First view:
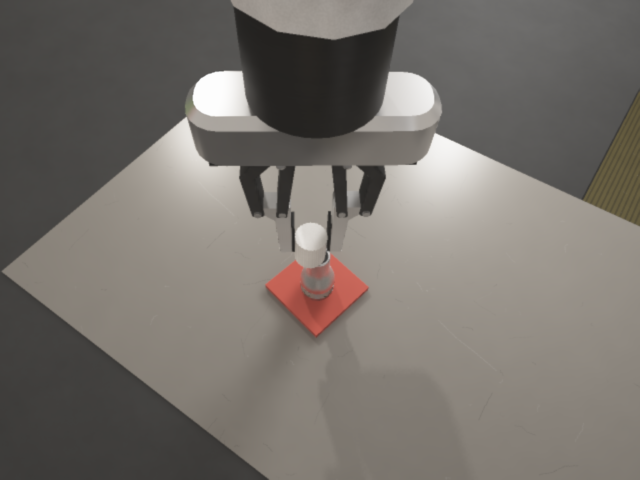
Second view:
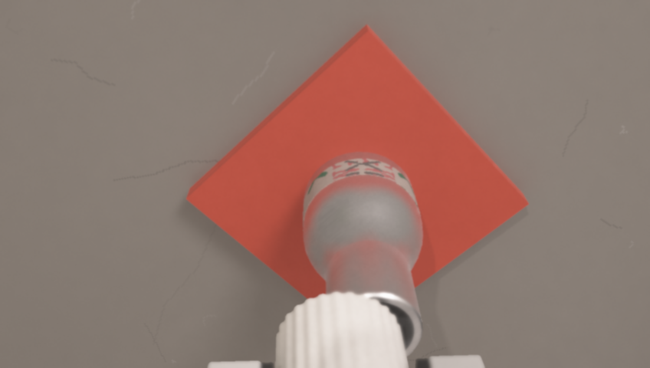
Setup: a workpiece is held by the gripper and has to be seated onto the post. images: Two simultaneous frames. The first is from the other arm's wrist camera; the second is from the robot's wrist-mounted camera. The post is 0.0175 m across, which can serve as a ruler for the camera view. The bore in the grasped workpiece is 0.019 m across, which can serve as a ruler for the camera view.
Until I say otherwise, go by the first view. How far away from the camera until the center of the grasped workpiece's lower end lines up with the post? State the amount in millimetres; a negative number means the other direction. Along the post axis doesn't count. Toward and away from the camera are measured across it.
0.5

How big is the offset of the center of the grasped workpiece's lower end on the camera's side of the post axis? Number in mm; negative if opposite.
0.5

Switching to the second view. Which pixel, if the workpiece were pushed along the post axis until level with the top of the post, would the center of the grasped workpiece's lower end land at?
(338, 334)

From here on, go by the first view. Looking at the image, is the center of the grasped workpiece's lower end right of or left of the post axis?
Left

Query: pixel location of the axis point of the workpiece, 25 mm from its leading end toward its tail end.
(311, 237)

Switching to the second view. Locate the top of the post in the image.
(375, 333)

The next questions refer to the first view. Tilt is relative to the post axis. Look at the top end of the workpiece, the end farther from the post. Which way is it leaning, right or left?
Right

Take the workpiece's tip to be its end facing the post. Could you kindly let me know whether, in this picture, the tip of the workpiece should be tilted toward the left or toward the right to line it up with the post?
The tip should be tilted toward the right.

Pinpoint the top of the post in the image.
(318, 255)

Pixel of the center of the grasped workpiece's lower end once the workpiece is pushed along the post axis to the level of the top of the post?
(309, 256)

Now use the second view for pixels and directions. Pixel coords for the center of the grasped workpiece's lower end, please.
(338, 341)

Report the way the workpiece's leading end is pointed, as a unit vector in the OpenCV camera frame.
[-0.05, -0.49, 0.87]

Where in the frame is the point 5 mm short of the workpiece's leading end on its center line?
(340, 361)

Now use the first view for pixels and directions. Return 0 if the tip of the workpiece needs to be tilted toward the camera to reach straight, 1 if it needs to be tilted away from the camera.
0

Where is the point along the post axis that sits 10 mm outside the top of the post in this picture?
(319, 248)

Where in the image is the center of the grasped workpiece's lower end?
(309, 254)
